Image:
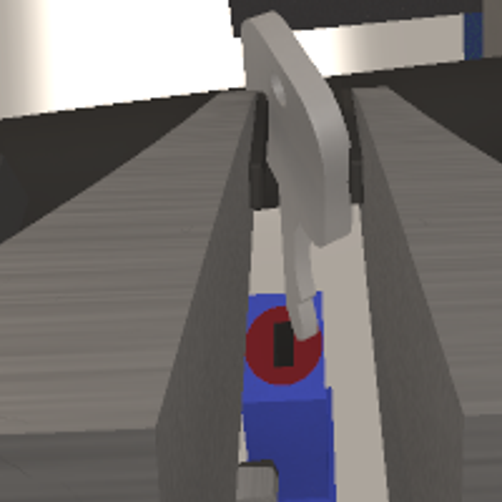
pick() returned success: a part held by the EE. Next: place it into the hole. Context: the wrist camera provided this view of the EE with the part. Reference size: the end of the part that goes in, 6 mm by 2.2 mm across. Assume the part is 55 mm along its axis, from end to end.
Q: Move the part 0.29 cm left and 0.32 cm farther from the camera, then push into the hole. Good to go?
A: No. Twist the part 25° clockwise, as seen from its rear end. Then make that move, and guide it straight in.
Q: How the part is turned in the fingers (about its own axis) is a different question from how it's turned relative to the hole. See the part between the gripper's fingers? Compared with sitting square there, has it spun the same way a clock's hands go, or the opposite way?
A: It has spun the opposite way to a clock's hands, by 25°.
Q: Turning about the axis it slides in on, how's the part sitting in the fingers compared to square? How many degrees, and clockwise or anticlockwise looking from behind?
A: 25 degrees anticlockwise
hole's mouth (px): (283, 344)
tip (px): (302, 331)
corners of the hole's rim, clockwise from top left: (274, 322), (293, 321), (293, 366), (273, 367)
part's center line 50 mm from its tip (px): (291, 84)
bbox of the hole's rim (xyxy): [273, 321, 293, 367]
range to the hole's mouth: 13.9 cm
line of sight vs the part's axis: 28°
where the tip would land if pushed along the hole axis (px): (304, 363)
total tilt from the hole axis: 0°
